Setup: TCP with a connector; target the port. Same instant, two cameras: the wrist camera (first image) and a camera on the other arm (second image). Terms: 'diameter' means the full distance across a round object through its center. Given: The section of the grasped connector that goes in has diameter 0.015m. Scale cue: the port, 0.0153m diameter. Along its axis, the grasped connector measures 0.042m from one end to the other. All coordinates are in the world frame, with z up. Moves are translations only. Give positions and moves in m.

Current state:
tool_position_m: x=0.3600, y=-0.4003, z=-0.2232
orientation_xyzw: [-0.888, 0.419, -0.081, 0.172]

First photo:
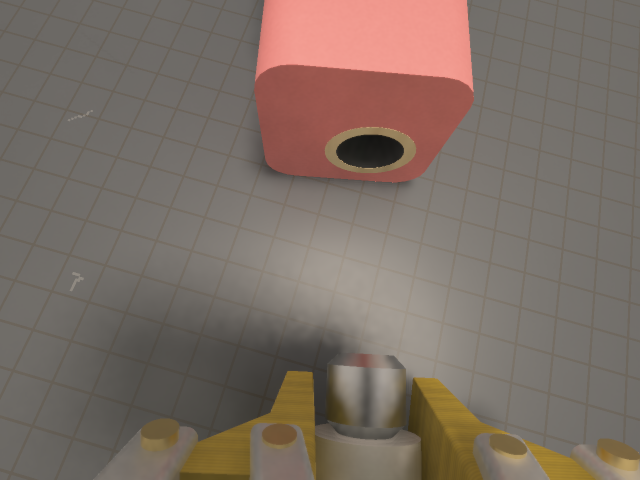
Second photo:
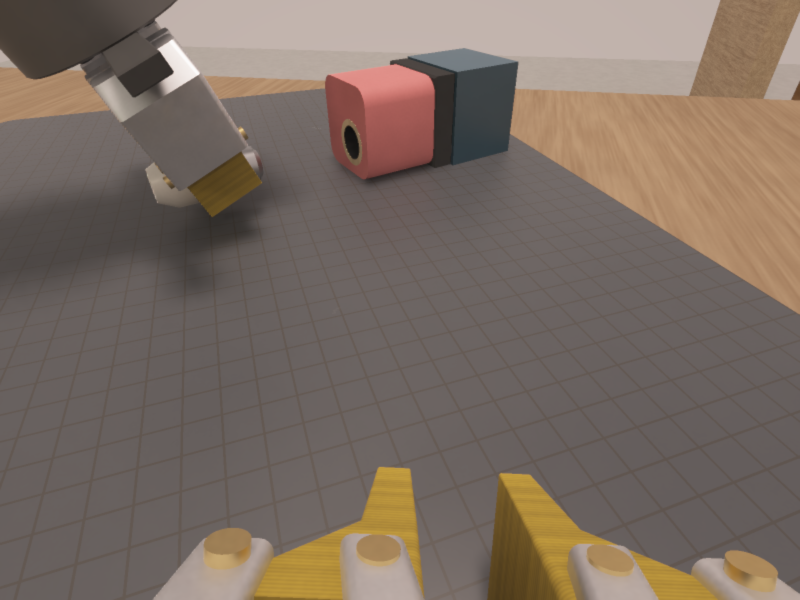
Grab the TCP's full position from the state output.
x=0.3600, y=-0.4003, z=-0.2232
